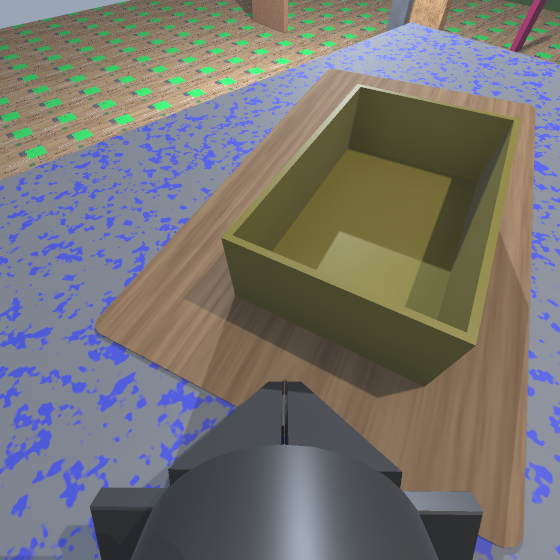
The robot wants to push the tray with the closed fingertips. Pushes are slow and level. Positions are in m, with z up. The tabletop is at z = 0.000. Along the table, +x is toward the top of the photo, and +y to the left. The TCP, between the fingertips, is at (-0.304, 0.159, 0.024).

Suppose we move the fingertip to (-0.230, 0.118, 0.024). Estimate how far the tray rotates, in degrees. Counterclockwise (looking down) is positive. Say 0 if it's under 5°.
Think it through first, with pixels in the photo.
The push goes from (284, 388) to (353, 260).
In the photo, it goes mostly up.
The center of mass is at (381, 212). Projected to the push's height, it's at (382, 207).
The push's line passes through the center of mass.
Pushing up, through the center of mass, slides it with almost no turn.
Answer: 0

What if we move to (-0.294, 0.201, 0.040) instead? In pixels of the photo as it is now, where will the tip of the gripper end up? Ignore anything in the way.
(187, 354)
